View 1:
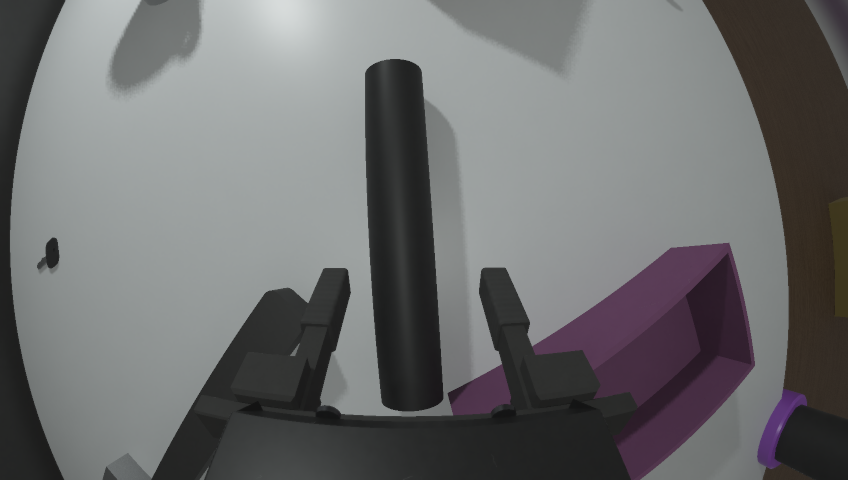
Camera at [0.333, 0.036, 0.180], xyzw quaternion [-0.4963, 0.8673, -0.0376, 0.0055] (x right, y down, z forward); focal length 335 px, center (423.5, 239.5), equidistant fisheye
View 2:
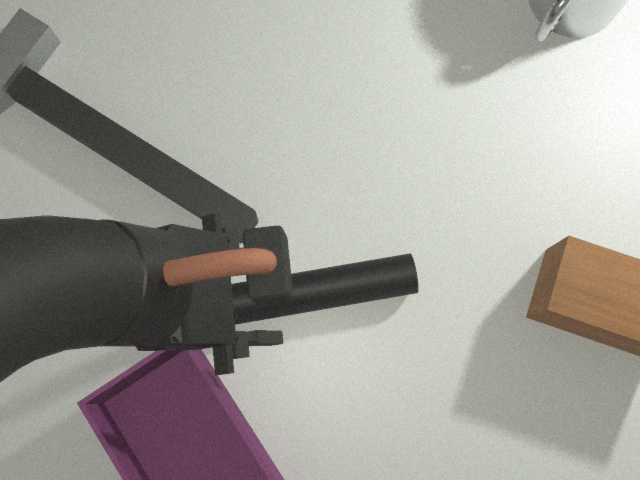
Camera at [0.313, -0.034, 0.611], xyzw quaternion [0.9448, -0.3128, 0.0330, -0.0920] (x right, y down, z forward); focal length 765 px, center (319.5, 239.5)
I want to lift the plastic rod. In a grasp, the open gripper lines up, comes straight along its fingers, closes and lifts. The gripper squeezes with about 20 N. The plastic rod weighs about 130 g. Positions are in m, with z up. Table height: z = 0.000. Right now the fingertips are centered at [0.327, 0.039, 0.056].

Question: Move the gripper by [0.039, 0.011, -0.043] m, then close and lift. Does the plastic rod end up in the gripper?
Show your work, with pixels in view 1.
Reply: Open fingertips: [310, 221] and [404, 220]
Their height above the table: 0.012 m
Way in: a finger hits the plastic rod at [405, 254].
Answer: No.

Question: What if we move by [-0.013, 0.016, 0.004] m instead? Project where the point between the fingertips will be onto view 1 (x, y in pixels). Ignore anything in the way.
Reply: [395, 335]

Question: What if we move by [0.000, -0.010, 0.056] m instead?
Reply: [457, 271]

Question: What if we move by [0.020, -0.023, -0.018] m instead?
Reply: [436, 212]

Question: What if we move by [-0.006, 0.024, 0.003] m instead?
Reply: [368, 328]

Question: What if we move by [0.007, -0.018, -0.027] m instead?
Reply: [440, 244]

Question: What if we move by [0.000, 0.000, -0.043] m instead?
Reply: [414, 277]

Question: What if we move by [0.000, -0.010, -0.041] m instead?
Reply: [431, 266]
